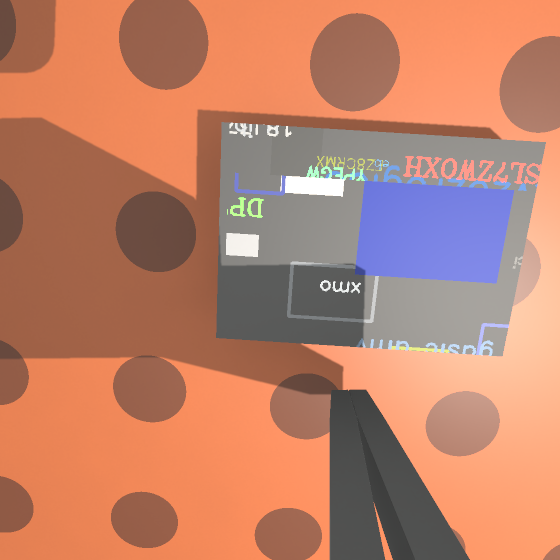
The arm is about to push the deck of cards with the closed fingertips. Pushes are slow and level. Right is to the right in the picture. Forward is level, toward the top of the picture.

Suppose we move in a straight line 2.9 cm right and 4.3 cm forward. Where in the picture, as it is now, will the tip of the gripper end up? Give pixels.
[458, 269]

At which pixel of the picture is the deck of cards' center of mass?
[364, 242]

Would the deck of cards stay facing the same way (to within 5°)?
No.
